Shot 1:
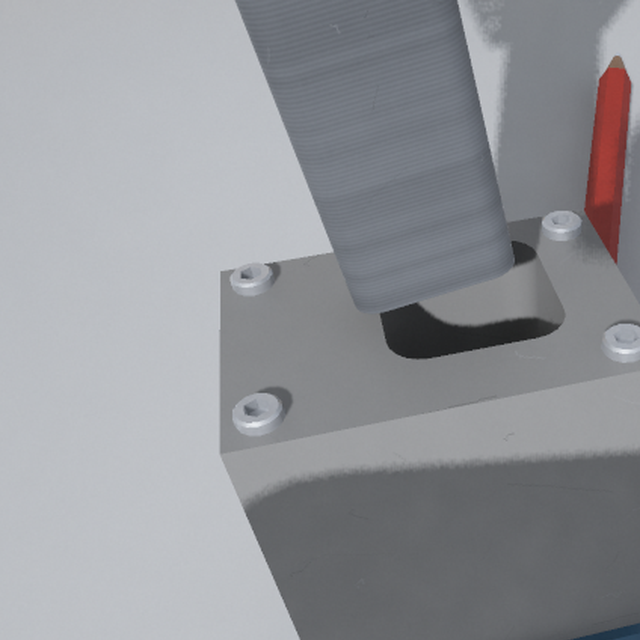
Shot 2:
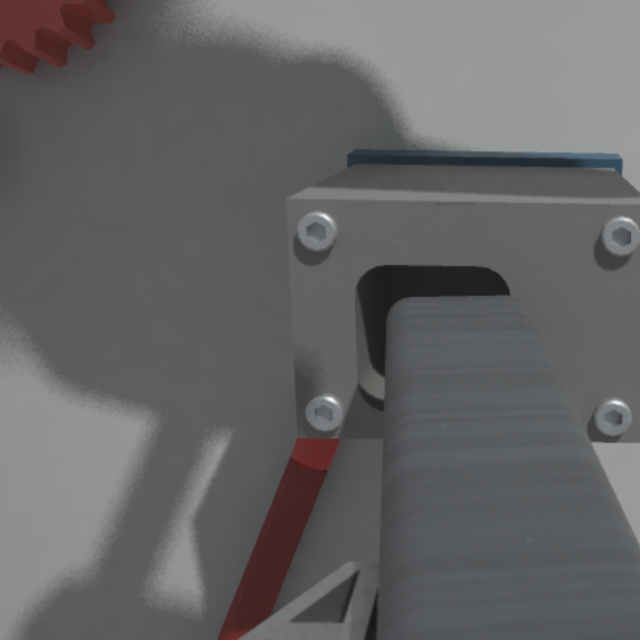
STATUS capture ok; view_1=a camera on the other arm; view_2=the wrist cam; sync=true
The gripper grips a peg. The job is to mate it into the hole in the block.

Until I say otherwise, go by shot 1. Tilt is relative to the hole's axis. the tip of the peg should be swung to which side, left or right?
left
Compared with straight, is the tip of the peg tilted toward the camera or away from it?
The tip is tilted 2° toward the camera.
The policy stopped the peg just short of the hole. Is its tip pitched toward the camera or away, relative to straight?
Its tip is pitched toward the camera.
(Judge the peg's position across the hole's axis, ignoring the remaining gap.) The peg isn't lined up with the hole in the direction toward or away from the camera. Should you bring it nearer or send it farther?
Nearer
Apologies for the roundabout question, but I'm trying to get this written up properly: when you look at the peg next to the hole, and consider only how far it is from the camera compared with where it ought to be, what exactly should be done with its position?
Move it closer to the camera
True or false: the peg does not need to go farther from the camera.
True
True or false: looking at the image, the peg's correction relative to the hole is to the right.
True
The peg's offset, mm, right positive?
-5.3 mm
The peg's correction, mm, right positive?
5.3 mm
